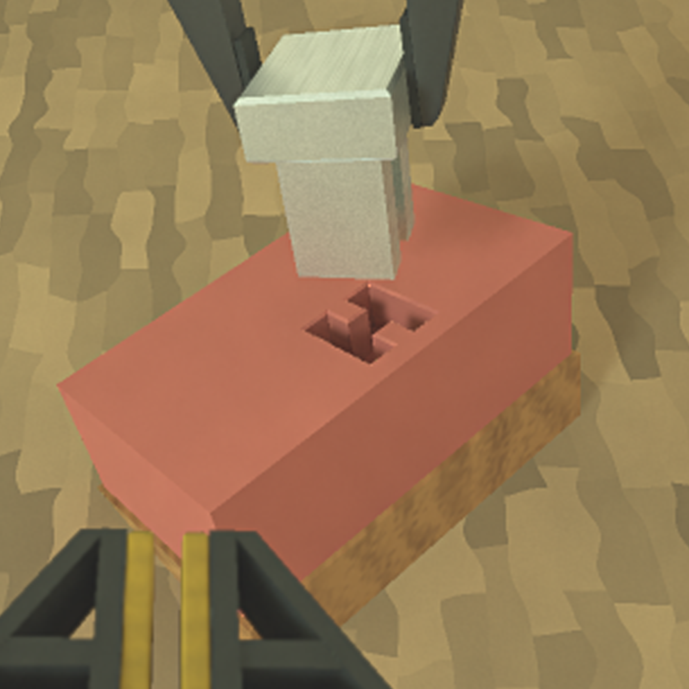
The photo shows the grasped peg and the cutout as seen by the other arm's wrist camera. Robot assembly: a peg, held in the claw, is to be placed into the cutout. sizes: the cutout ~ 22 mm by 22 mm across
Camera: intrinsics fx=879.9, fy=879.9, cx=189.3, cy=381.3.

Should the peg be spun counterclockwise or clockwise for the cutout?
Clockwise
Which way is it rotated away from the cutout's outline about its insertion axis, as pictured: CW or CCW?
CCW
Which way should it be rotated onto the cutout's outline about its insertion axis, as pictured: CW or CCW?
CW
